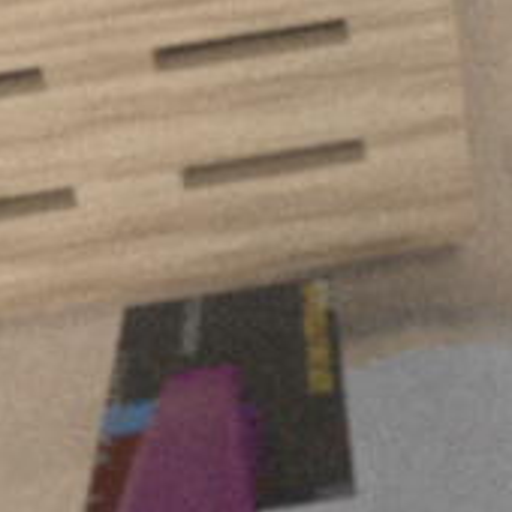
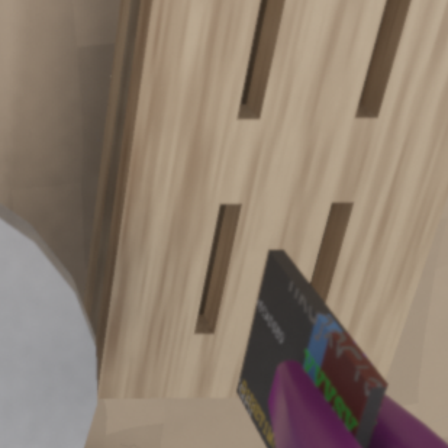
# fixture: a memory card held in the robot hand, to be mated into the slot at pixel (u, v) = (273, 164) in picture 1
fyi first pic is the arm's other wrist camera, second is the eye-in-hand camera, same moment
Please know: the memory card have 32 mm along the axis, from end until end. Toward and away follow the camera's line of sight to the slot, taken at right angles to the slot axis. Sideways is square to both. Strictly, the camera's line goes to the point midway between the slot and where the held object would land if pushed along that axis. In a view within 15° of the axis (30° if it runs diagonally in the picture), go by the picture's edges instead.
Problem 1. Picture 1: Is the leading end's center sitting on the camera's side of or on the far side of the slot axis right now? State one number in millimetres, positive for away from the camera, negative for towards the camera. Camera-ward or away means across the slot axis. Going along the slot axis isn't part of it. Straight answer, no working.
+3

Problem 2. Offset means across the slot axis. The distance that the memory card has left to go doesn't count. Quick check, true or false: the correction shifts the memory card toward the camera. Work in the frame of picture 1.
True

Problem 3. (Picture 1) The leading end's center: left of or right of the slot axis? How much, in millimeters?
6 mm left

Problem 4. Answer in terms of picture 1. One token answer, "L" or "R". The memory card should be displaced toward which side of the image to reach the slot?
R

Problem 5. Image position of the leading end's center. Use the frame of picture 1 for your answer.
[229, 296]

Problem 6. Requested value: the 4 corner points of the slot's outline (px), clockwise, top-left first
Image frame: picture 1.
[178, 168], [363, 138], [367, 161], [183, 191]

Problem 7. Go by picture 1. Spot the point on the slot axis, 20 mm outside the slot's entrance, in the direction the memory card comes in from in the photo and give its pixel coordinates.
[278, 243]

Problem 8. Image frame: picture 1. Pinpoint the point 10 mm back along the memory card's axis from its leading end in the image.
[227, 351]

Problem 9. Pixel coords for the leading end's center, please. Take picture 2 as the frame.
[258, 322]

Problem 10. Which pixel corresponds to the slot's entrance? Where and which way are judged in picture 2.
[216, 271]

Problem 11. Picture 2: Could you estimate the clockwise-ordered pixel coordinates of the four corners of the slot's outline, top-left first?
[219, 203], [242, 203], [214, 334], [193, 334]

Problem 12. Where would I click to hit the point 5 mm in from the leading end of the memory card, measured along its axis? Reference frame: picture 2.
[270, 342]

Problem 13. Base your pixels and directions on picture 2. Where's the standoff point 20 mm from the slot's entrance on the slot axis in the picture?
[255, 337]

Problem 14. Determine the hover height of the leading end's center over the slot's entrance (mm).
25

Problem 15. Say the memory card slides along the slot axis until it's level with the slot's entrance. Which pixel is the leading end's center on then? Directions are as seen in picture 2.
[207, 239]

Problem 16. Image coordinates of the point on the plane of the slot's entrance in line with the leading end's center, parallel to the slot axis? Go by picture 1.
[231, 188]

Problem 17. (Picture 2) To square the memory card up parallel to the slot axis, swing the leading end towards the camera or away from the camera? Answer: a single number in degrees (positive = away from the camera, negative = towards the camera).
-0.7
